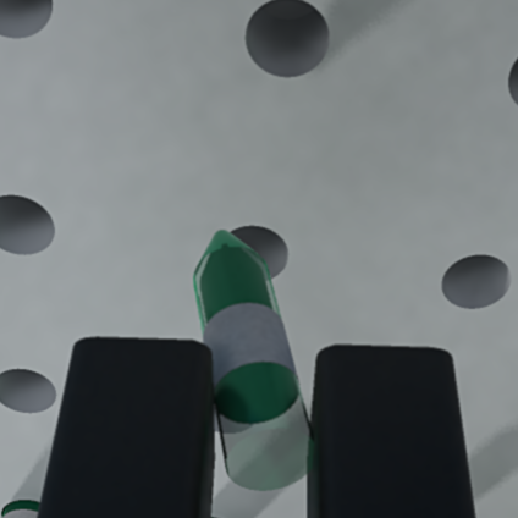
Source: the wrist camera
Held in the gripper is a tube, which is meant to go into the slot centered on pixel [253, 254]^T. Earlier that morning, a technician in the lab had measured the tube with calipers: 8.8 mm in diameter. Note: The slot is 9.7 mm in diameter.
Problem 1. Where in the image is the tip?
(222, 237)
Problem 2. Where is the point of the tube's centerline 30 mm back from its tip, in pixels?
(261, 416)
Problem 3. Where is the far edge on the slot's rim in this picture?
(250, 282)
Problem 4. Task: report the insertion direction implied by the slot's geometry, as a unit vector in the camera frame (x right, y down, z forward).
[-0.01, -0.67, 0.74]
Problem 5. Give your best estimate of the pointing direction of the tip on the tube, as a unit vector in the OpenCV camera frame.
[-0.19, -0.66, 0.72]
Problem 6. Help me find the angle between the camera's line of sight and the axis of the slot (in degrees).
37.1°
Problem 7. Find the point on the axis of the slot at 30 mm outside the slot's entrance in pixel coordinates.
(245, 414)
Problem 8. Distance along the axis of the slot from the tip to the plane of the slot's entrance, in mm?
10.9 mm
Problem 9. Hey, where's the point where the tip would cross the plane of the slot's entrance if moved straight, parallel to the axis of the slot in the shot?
(226, 186)
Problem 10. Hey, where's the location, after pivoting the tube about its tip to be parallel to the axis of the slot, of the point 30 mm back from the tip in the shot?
(205, 418)
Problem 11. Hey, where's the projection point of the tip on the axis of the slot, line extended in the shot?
(250, 306)
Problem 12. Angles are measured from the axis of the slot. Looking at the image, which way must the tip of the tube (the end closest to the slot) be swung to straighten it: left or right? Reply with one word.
right
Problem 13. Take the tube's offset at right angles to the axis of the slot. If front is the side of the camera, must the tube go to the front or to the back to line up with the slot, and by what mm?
To the back, 10.6 mm.
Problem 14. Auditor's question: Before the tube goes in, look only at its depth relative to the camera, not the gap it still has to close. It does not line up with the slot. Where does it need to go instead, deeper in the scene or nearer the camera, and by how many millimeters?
Deeper in the scene, 10.6 mm
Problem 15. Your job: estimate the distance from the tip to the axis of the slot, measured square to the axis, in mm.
11.3 mm
